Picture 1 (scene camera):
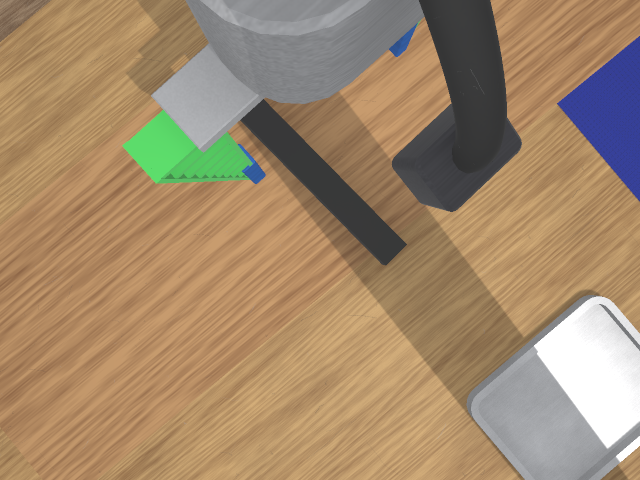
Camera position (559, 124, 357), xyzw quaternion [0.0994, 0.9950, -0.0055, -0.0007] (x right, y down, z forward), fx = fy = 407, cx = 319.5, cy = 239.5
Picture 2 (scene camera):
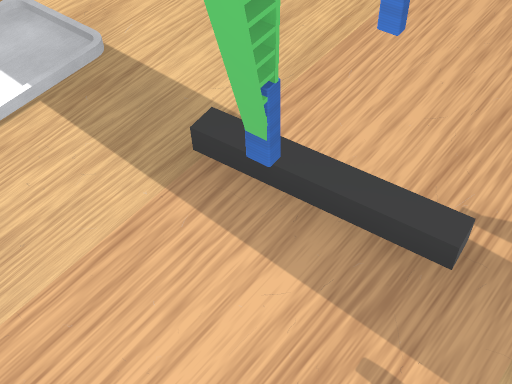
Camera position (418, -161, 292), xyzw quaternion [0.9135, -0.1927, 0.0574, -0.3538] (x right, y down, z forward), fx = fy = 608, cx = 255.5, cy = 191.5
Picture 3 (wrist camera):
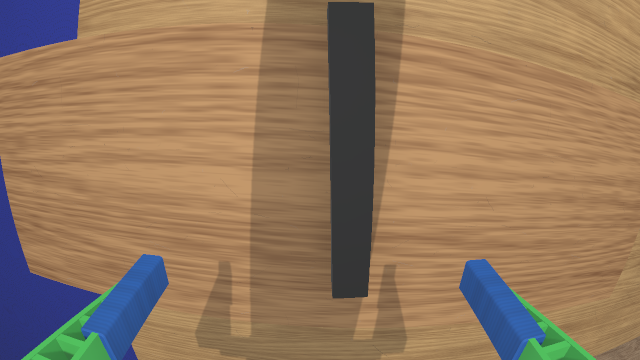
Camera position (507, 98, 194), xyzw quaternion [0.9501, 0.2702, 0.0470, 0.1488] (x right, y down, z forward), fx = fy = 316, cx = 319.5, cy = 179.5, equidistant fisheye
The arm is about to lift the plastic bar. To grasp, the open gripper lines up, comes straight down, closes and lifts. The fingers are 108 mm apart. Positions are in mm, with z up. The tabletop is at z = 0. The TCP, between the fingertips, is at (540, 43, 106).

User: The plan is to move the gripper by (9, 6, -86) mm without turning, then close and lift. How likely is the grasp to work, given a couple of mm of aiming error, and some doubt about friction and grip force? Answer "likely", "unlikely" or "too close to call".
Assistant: too close to call

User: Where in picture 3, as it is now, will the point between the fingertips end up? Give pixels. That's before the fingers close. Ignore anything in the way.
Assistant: (334, 192)

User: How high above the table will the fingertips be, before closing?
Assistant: 20 mm

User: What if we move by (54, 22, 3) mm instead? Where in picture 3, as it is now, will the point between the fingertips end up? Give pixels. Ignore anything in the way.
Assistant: (469, 297)

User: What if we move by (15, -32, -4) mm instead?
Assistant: (305, 341)

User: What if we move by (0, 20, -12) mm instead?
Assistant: (344, 219)

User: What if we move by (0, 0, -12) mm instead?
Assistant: (314, 261)

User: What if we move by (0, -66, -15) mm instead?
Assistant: (243, 351)

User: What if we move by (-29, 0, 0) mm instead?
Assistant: (239, 240)

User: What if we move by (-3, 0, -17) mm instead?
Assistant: (308, 251)
